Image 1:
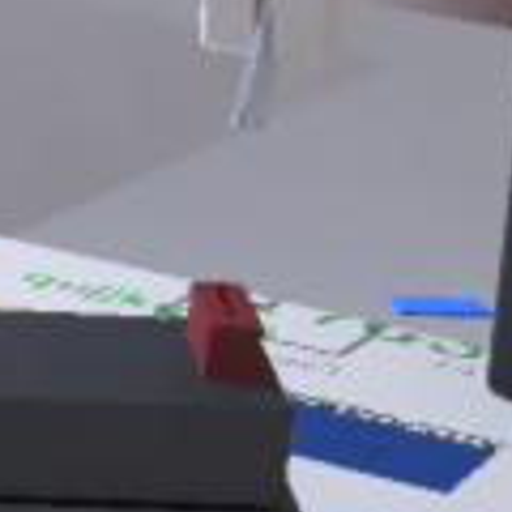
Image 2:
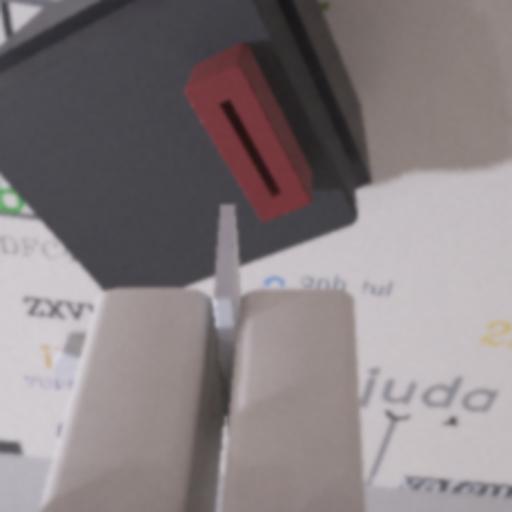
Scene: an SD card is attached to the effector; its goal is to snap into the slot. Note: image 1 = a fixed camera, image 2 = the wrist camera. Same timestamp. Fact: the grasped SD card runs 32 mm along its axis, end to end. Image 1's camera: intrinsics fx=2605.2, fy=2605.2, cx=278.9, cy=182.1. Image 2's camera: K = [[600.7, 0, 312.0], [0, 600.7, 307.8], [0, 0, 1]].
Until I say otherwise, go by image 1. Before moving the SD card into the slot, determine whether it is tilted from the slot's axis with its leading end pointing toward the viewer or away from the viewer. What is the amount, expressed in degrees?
Toward, 11 degrees
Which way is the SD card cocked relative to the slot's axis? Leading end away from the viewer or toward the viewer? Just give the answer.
Toward
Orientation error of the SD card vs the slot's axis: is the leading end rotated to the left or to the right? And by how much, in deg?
Left, 9 degrees
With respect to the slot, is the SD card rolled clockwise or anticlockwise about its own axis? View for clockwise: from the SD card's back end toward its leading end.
Clockwise
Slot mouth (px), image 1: [227, 303]
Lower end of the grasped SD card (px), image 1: [245, 129]
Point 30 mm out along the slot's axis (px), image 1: [239, 182]
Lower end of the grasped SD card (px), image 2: [233, 274]
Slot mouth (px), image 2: [252, 151]
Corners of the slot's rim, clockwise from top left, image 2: [218, 103], [229, 98], [282, 193], [272, 197]
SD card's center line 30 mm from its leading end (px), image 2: [231, 379]
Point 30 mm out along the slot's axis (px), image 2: [239, 229]
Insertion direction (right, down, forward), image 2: [0.00, -0.66, 0.75]
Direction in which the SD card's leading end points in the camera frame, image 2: [-0.11, -0.47, 0.88]
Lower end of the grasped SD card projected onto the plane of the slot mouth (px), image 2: [253, 151]
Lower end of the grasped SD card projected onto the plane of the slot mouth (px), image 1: [227, 303]
